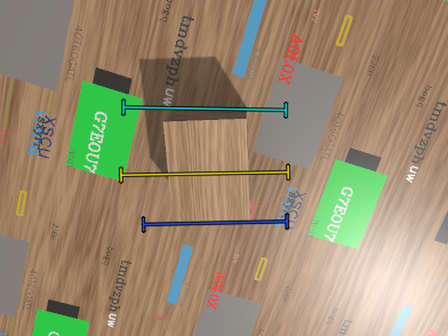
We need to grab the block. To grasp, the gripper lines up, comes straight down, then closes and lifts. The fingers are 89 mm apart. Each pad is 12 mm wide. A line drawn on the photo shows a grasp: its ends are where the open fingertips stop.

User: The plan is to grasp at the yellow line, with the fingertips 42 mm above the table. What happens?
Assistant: It's held firmly, and lifts cleanly.
